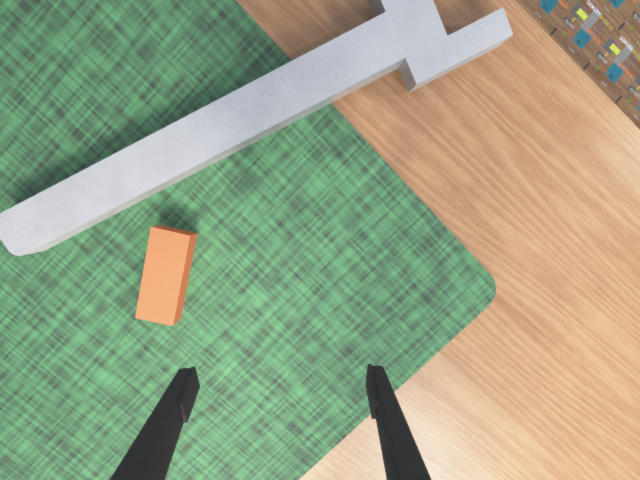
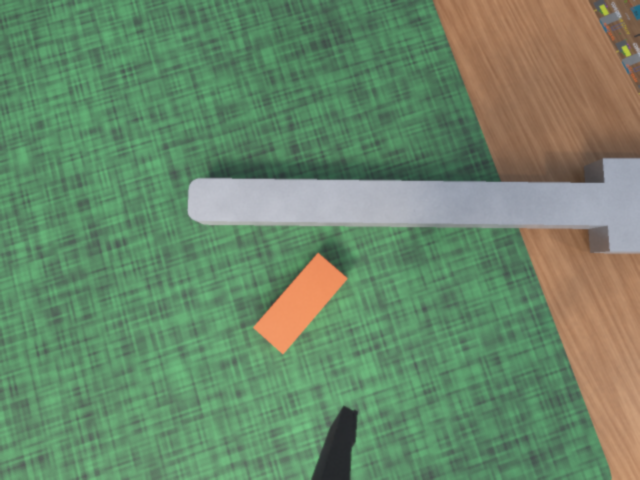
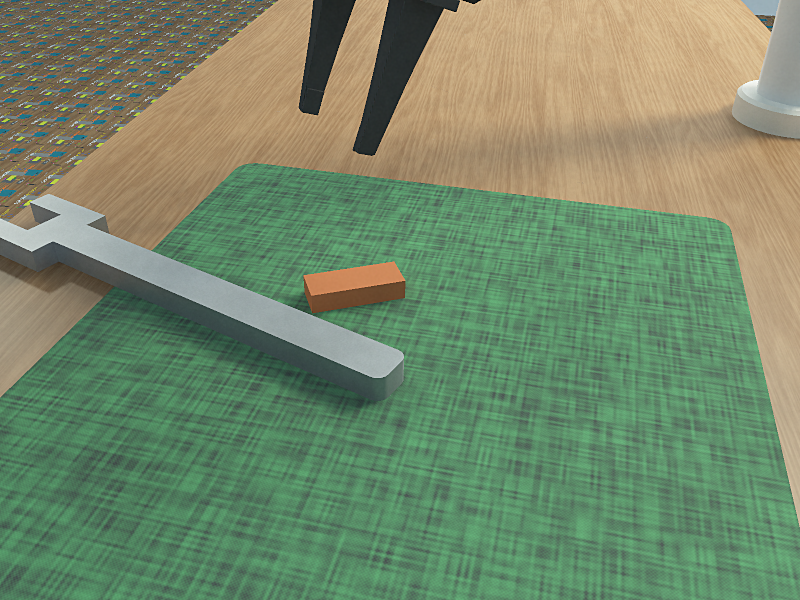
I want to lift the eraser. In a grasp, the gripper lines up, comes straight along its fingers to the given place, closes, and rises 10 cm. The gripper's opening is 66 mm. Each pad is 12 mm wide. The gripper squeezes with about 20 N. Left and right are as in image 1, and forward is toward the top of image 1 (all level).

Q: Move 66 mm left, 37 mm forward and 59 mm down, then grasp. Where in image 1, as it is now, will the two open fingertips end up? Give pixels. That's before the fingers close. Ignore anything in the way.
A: [111, 255] and [231, 255]

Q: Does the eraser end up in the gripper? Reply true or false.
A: true
